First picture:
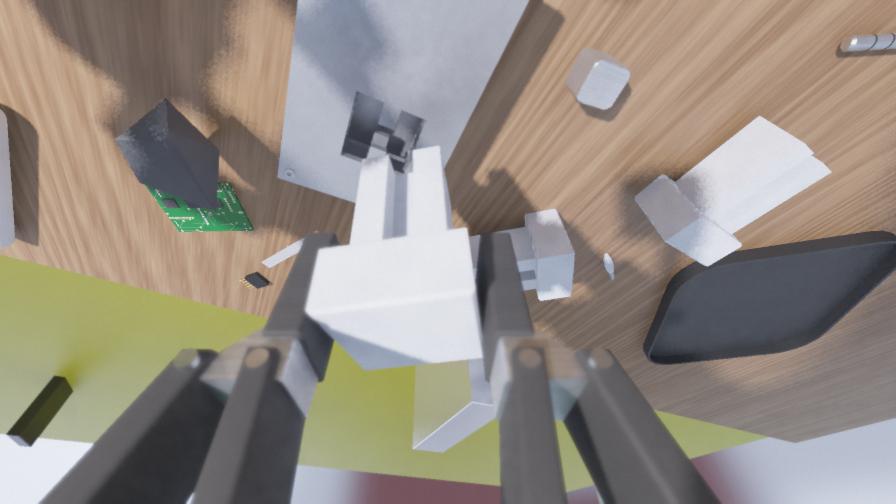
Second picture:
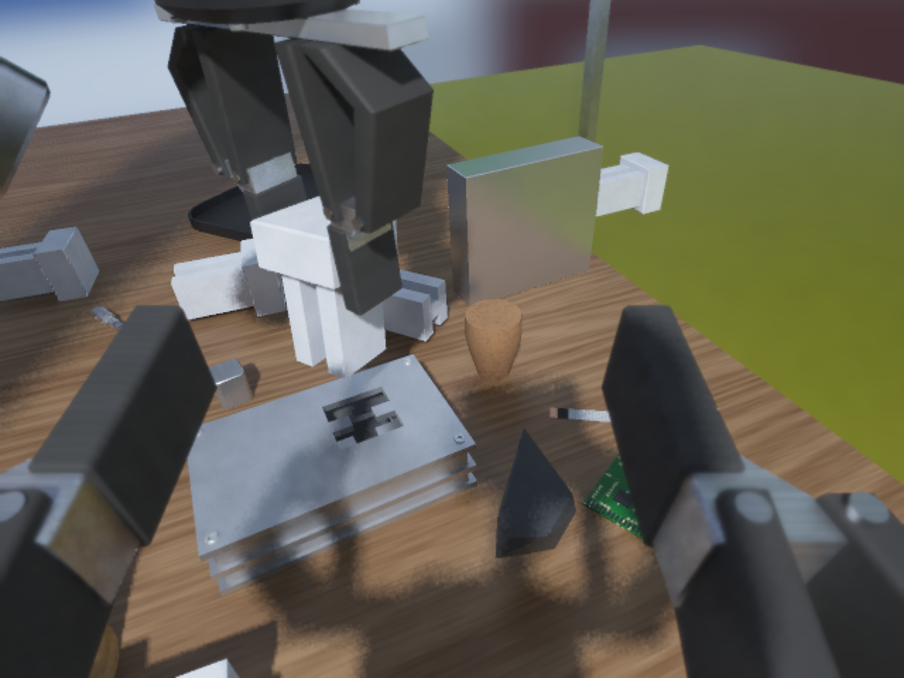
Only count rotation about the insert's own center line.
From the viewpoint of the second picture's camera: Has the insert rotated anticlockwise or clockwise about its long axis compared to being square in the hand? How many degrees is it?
10 degrees anticlockwise
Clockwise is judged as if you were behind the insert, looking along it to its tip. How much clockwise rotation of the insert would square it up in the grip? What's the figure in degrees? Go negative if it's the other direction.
10
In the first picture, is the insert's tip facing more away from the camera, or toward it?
Away
